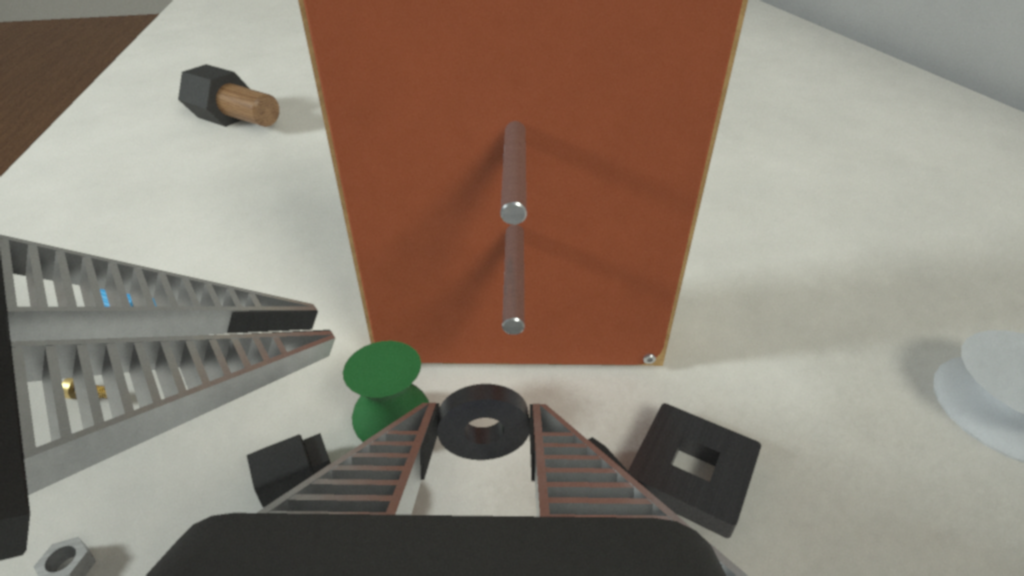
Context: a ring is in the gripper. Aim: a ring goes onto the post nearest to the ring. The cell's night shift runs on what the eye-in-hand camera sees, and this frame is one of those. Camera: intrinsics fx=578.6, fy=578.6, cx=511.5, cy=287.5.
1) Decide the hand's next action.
Tilt the ring's tail end 5 deg to the left, pivoting on its leading end. Shift the ring 7.3 mm to the right and 5.5 mm toward the viewer. Then slide it straight on.
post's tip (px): (513,327)
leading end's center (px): (483,414)
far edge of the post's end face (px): (512,334)
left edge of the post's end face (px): (503,327)
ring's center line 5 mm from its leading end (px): (484,429)
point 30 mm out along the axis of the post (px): (512,407)
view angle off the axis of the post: 43 deg
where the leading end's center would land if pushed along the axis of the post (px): (488,340)
